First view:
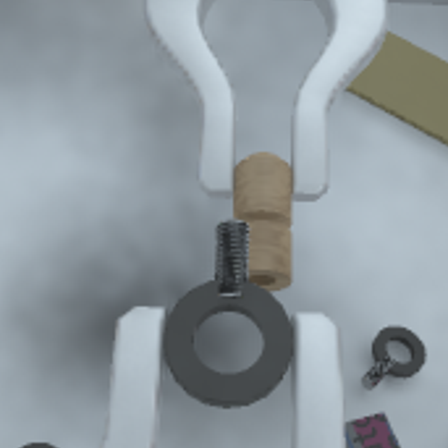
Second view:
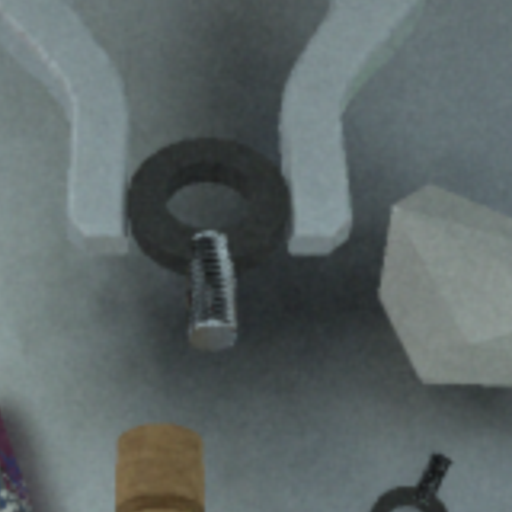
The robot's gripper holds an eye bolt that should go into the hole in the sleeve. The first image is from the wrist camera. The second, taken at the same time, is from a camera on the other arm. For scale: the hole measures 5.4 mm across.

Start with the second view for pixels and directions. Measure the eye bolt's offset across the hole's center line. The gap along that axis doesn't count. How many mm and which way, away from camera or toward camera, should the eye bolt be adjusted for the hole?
22 mm away from the camera.
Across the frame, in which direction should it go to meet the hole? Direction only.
left
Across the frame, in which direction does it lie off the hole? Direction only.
right
